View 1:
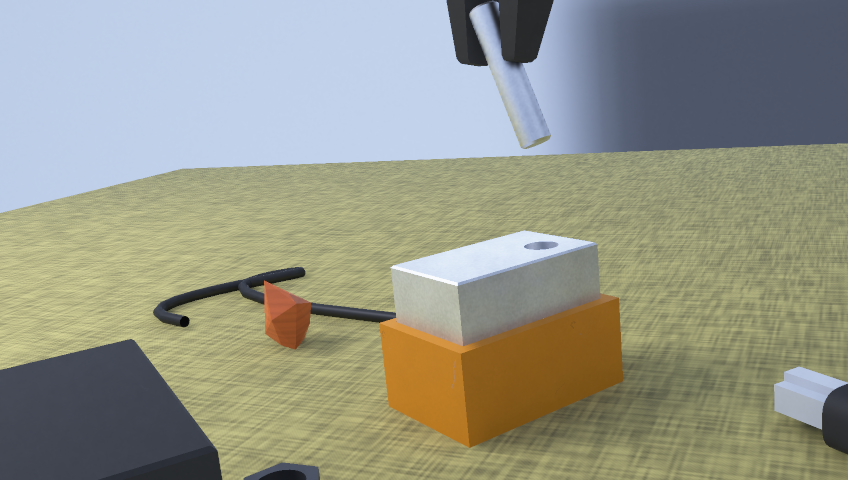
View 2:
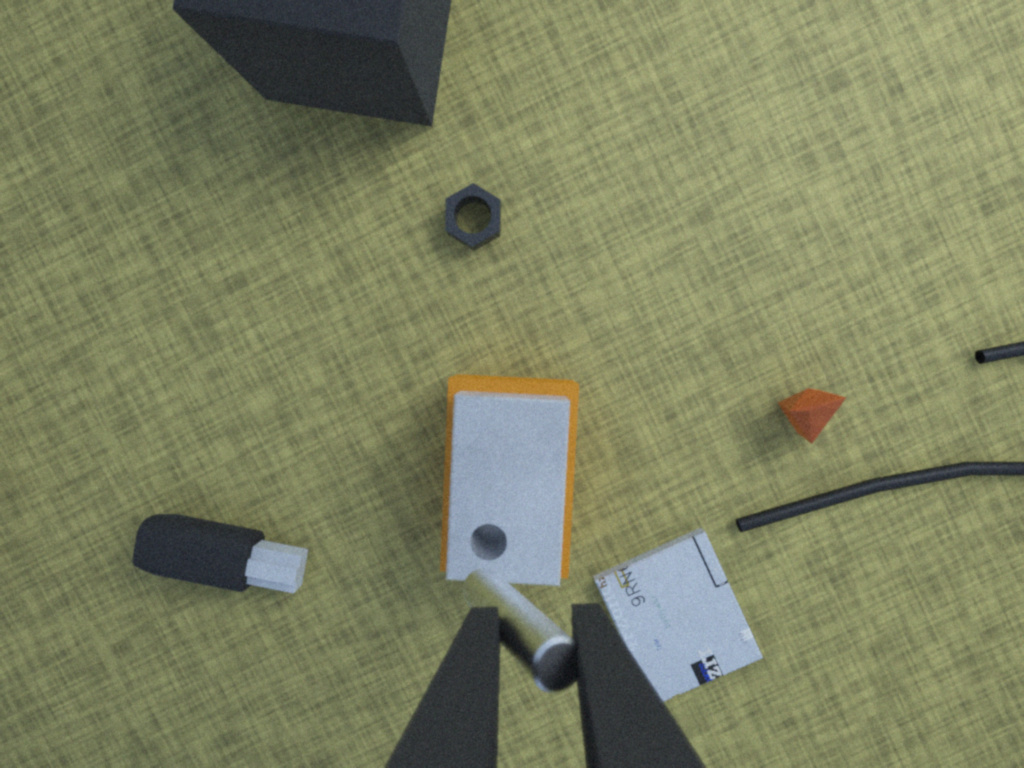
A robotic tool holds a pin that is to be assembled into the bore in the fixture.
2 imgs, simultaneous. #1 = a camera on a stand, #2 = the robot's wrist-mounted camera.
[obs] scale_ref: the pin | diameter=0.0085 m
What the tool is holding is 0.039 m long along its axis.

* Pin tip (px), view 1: (536, 143)
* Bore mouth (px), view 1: (541, 245)
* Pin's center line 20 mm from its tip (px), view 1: (509, 73)
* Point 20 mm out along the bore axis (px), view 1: (536, 171)
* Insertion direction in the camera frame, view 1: [0.10, 0.97, 0.22]
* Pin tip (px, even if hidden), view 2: (481, 587)
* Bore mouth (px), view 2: (488, 542)
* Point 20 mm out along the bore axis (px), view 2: (483, 570)
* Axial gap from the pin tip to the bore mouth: 27 mm
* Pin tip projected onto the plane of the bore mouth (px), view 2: (488, 545)
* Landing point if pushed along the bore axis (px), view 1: (543, 244)
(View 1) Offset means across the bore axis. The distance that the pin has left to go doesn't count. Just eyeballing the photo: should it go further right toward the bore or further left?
It should go further left.
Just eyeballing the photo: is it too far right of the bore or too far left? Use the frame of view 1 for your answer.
It's too far right.
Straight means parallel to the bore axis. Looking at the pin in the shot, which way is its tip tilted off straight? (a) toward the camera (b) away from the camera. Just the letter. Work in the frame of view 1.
a
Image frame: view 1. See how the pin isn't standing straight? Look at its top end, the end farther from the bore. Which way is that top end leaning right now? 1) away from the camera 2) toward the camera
1
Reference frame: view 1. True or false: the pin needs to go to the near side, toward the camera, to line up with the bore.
True
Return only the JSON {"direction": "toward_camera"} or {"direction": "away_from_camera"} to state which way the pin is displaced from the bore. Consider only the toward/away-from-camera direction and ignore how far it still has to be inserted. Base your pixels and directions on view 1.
{"direction": "away_from_camera"}
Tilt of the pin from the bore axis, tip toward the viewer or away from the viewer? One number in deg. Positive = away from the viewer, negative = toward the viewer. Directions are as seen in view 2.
7
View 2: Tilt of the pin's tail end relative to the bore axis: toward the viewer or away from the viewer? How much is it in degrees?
7° toward
